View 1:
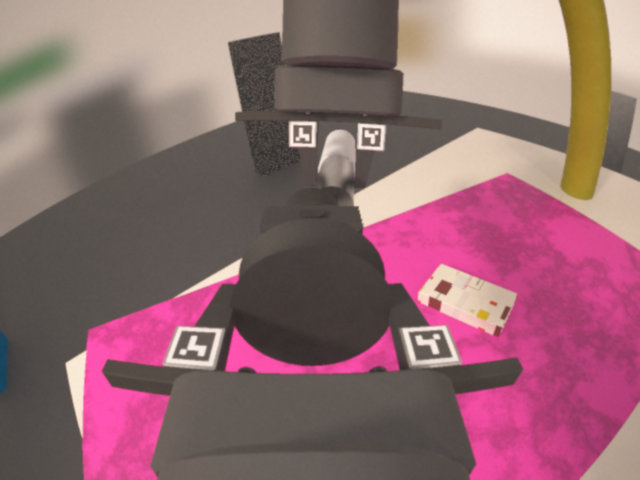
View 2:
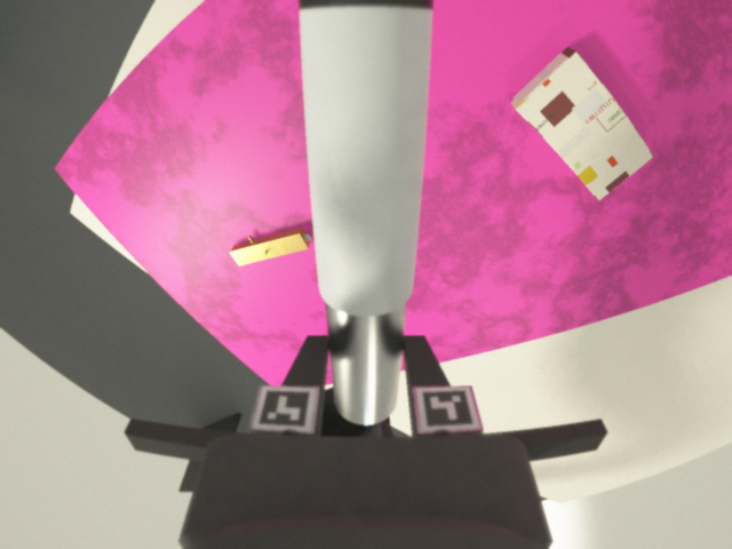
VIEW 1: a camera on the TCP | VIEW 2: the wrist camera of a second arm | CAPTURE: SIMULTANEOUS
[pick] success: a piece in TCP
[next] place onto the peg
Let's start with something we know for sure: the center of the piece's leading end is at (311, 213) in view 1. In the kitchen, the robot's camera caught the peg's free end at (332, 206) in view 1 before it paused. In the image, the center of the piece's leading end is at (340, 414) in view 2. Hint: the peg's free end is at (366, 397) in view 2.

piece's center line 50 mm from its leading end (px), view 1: (311, 269)
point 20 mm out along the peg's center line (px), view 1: (330, 223)
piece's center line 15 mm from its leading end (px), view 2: (346, 431)
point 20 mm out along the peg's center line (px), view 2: (366, 422)
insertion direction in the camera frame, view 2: [0.00, -0.78, -0.62]
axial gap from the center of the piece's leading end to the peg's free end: 12.0 mm
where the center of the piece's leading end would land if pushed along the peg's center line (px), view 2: (339, 398)
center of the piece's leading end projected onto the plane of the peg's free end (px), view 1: (314, 204)
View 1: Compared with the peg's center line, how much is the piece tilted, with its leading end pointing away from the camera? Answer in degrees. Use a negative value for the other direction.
1.3
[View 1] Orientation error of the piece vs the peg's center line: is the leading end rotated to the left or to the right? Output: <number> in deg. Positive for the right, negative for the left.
-6.2
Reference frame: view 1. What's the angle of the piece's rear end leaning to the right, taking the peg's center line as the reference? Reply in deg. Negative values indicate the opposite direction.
6.2
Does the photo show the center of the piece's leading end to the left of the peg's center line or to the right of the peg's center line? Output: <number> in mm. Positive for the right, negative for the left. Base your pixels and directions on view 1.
-10.5
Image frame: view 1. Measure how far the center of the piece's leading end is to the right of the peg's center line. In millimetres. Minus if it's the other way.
-10.5
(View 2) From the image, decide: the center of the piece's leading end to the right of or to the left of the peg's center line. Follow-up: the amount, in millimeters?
left, 10.5 mm
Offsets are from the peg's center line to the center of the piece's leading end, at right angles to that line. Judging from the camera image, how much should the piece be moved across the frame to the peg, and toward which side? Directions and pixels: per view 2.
10.5 mm toward the right
